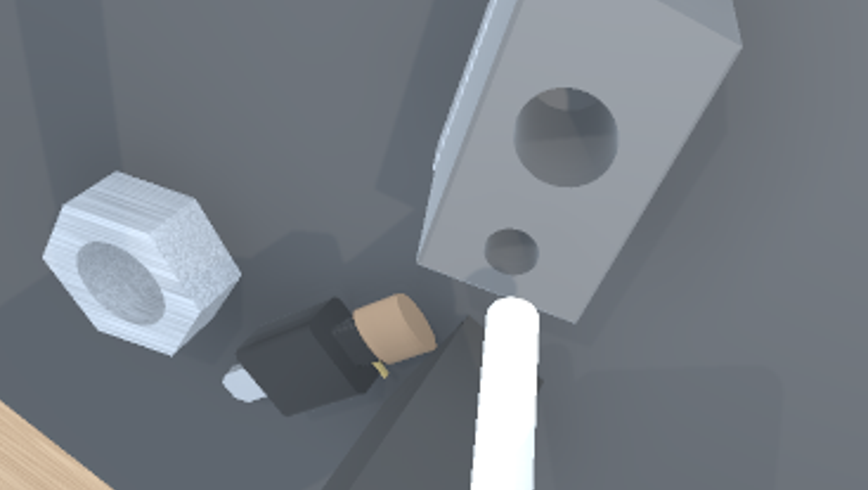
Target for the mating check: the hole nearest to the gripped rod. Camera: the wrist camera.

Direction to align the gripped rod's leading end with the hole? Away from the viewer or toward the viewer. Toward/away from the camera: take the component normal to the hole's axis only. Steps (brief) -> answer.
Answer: Tip at (512, 317), hole at (511, 252)
Gap along the axis ≈ 14.4 mm
Pushed straight in, it lands at (517, 269)
Its miss has a component of 16.4 px away from the viewer
Scale that way ≈ 4.23 px/mm
Offset = 16.4 / 4.23 = 3.9 mm
Answer: Toward
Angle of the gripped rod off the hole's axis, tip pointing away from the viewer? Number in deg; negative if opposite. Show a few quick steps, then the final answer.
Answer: Tip at (512, 317)
30 mm back along its center line: (505, 439)
If it were straight, that would be at (502, 437)
The difference has a component of 2.3 px away from the viewer
At about 4.0 px/mm, that's 2.3 / 4.0 = 0.6 mm
Its back end leans asin(0.6 / 30) = 1° that way, so its tip points toward the viewer
Answer: -1
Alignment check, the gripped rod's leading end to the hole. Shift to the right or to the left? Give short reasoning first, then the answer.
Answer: Tip at (512, 317), hole at (511, 252)
Gap along the axis ≈ 14.4 mm
Pushed straight in, it lands at (517, 269)
Its miss has a component of 7.2 px to the right
Scale that way ≈ 5.15 px/mm
Offset = 7.2 / 5.15 = 1.4 mm
Answer: Left
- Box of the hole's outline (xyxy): [483, 228, 539, 275]
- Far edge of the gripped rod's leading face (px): (511, 337)
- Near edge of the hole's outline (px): (513, 229)
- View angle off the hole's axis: 36 degrees
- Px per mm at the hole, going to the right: 5.2
